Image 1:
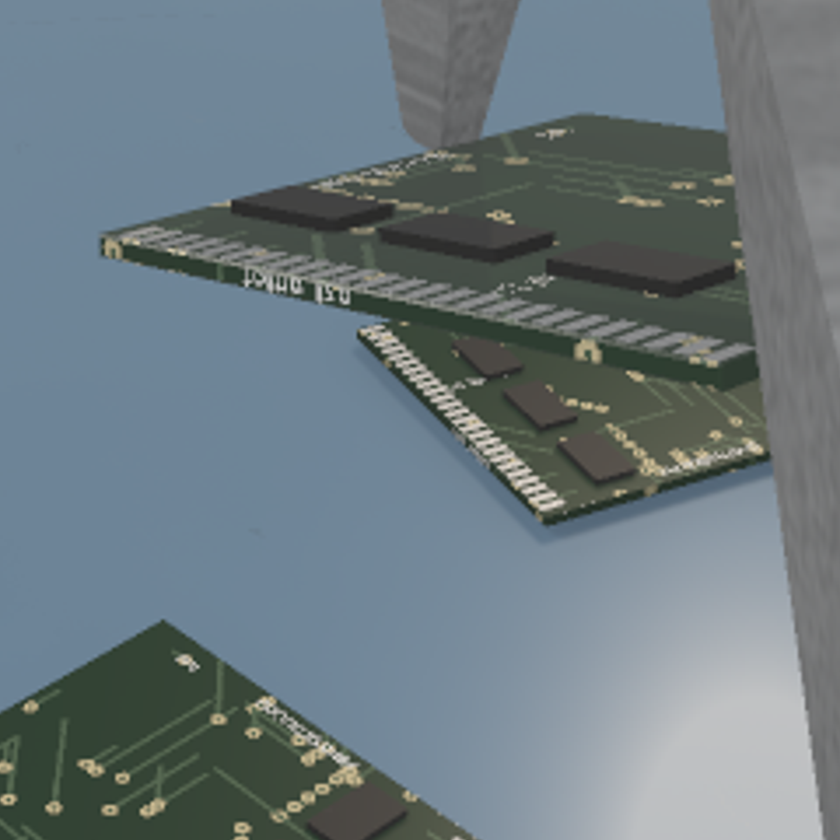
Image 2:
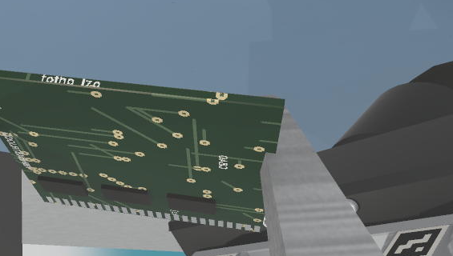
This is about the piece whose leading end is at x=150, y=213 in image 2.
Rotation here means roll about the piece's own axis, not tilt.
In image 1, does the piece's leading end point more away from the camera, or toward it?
Toward

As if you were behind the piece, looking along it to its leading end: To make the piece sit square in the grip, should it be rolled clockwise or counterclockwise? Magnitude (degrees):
14° counterclockwise

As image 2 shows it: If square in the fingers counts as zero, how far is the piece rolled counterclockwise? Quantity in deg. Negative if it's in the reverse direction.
-14

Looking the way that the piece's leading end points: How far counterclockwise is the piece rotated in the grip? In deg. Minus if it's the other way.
-14

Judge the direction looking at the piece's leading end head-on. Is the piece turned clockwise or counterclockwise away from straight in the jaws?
Counterclockwise
